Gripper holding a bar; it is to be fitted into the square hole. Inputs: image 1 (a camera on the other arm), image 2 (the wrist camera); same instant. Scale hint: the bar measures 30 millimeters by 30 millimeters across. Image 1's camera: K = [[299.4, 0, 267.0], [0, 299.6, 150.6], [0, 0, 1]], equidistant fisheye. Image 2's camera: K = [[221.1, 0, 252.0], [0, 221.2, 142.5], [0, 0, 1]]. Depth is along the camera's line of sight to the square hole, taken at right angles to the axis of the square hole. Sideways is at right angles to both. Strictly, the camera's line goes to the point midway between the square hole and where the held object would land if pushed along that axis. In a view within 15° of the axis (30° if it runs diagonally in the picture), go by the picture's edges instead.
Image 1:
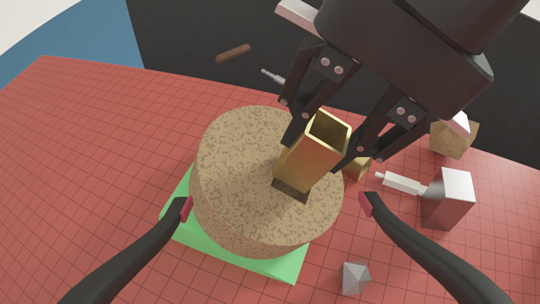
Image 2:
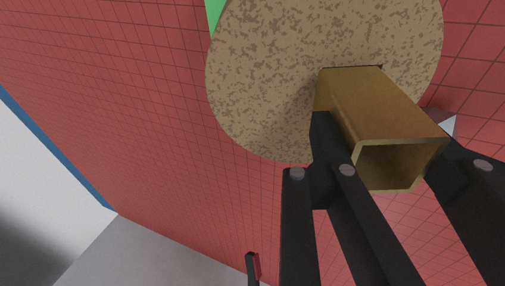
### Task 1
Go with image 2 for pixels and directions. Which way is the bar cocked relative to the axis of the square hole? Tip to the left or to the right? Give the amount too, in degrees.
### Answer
left, 1°
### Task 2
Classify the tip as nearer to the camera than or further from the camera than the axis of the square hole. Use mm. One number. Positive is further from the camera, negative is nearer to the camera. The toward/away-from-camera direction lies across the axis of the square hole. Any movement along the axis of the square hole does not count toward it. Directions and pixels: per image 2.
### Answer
-5.2
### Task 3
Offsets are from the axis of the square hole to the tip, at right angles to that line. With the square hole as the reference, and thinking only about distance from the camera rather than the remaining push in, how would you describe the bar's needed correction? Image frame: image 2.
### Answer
Further from the camera
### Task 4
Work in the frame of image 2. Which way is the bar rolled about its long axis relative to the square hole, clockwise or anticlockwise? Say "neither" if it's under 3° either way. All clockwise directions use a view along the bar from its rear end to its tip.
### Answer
neither
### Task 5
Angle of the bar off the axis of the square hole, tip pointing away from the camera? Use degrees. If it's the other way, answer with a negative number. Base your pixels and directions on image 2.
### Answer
1
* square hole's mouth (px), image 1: (294, 179)
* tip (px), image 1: (294, 170)
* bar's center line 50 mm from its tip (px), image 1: (326, 133)
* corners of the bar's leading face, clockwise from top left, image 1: (283, 147), (315, 165), (305, 194), (271, 175)
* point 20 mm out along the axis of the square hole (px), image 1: (305, 168)
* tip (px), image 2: (342, 93)
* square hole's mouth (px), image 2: (345, 92)
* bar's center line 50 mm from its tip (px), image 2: (383, 161)
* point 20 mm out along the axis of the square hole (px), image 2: (357, 112)
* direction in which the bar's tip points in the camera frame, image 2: [0.00, -0.67, 0.74]
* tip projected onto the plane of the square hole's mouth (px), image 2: (339, 87)
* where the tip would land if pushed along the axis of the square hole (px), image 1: (290, 174)
